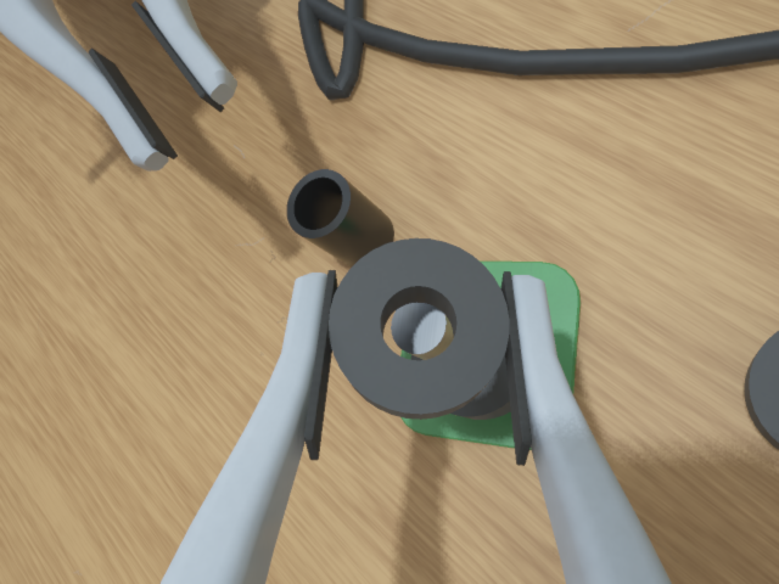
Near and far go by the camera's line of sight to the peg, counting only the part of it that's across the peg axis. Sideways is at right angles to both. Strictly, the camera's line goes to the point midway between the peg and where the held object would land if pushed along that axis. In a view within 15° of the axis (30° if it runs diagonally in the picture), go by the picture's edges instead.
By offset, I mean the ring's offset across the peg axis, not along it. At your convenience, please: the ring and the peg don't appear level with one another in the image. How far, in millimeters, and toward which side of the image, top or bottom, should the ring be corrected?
Toward the top, 1.8 mm
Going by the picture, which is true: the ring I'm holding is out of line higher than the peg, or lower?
lower
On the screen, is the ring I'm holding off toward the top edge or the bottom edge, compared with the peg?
bottom
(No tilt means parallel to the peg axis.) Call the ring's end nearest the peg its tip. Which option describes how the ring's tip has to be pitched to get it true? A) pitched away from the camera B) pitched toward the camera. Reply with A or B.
B
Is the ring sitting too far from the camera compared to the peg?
No
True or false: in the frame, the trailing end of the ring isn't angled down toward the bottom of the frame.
True
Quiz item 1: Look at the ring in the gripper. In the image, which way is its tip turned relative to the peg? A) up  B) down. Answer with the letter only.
B
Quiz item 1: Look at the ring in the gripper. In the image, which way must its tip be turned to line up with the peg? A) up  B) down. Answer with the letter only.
A
